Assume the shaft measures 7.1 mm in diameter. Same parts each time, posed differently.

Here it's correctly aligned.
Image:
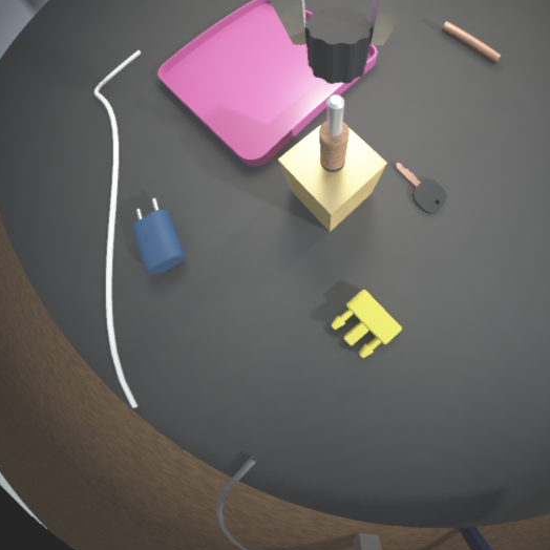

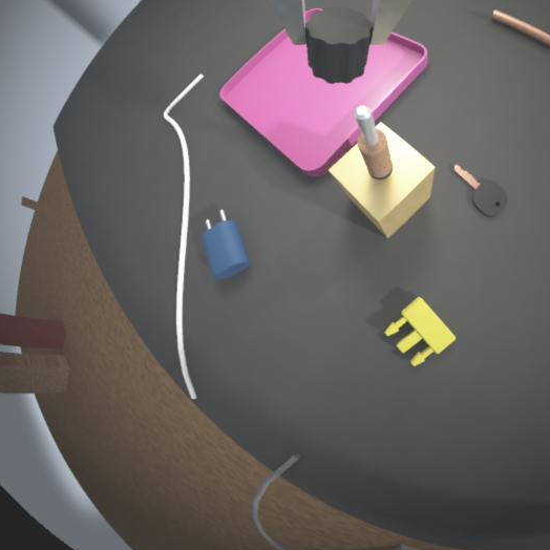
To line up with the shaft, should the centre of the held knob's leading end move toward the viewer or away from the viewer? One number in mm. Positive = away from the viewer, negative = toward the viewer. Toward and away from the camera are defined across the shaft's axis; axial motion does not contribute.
-2.6
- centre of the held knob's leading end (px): x=337, y=63
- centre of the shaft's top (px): x=361, y=110
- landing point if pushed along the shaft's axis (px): x=354, y=107

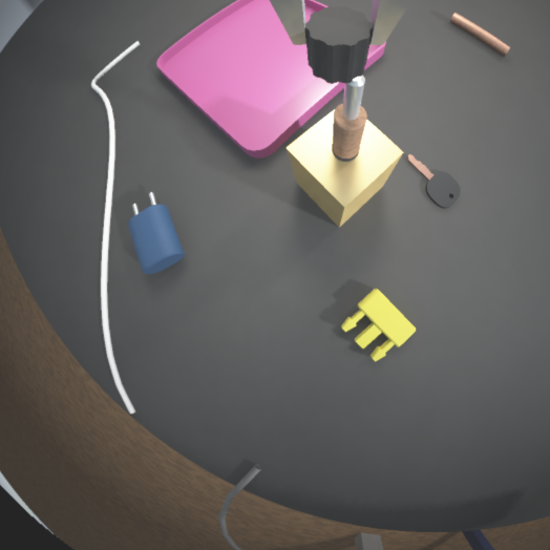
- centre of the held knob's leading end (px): x=337, y=62
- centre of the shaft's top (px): x=355, y=76
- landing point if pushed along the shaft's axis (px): x=336, y=75

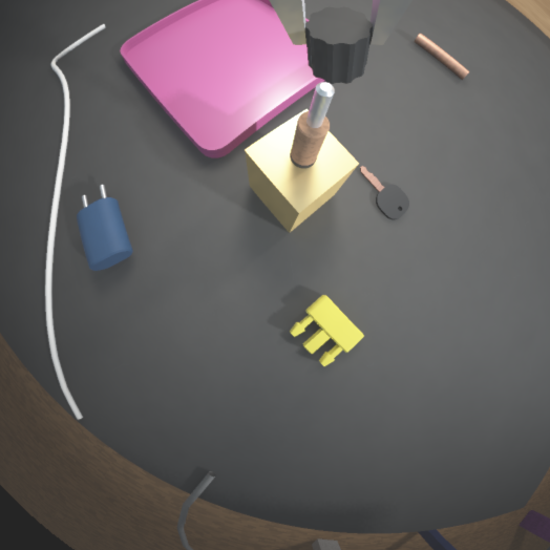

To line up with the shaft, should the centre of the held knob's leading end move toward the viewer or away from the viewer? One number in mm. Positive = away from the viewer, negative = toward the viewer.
-0.9
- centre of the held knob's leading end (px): x=337, y=63
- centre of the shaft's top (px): x=326, y=86
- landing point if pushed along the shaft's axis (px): x=329, y=86

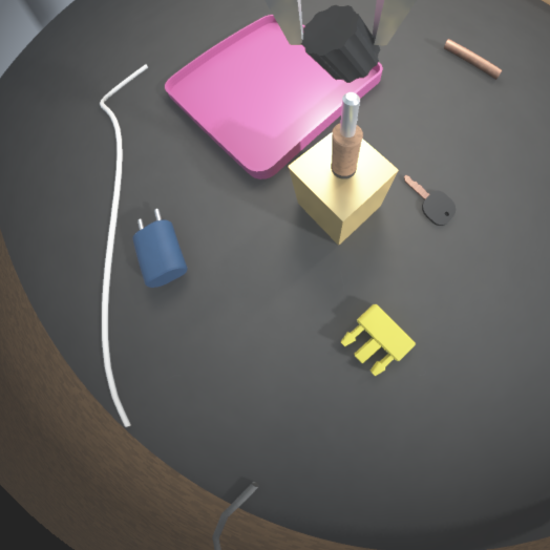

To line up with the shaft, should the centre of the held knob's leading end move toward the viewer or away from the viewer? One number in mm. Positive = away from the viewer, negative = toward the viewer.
2.1
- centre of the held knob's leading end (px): x=353, y=58
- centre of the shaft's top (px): x=351, y=96
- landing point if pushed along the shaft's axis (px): x=349, y=100

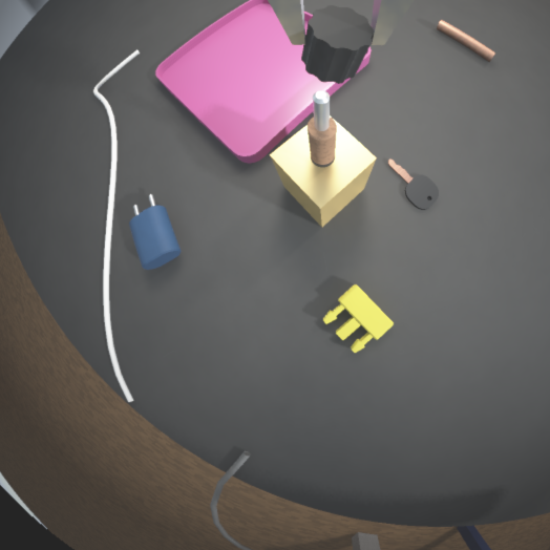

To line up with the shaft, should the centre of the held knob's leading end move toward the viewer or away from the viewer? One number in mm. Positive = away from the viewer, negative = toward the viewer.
2.9
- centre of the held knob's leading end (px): x=330, y=60
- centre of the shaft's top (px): x=320, y=94
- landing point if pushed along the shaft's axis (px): x=329, y=100

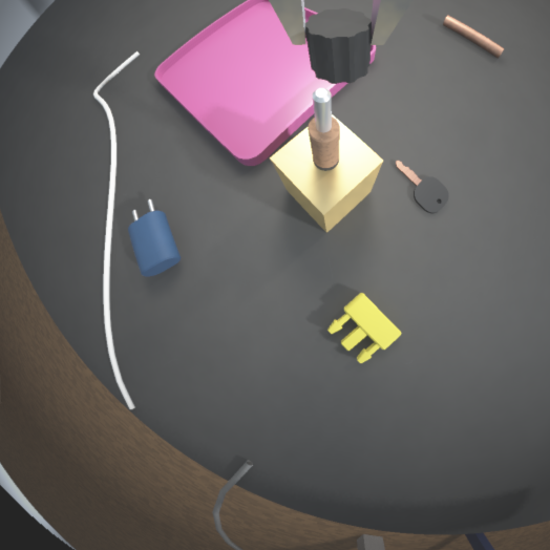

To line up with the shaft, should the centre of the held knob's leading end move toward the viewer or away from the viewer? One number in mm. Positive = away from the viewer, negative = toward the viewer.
-0.4
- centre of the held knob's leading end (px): x=340, y=65
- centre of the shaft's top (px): x=321, y=92
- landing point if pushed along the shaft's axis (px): x=340, y=91

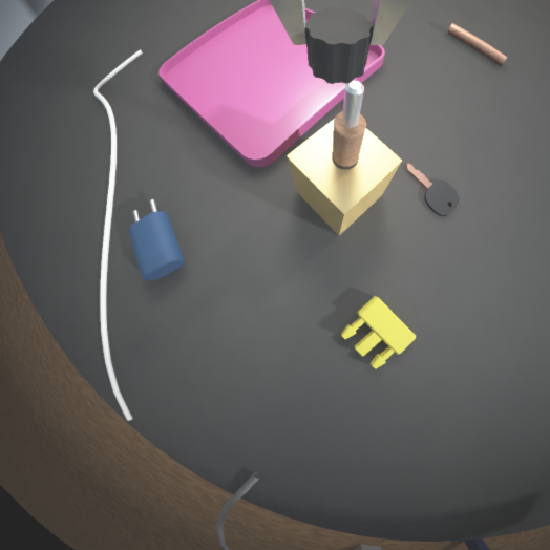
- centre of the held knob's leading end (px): x=337, y=63
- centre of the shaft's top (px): x=355, y=84
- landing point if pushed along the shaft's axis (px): x=336, y=84
